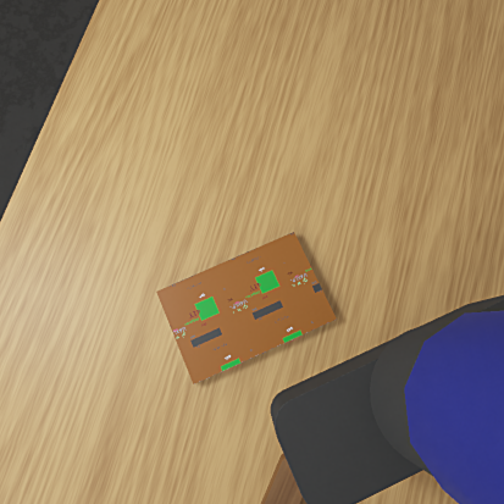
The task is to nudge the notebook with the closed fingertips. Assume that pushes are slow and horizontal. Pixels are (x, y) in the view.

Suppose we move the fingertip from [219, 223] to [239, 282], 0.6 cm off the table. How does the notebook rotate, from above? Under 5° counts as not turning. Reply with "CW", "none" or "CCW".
none
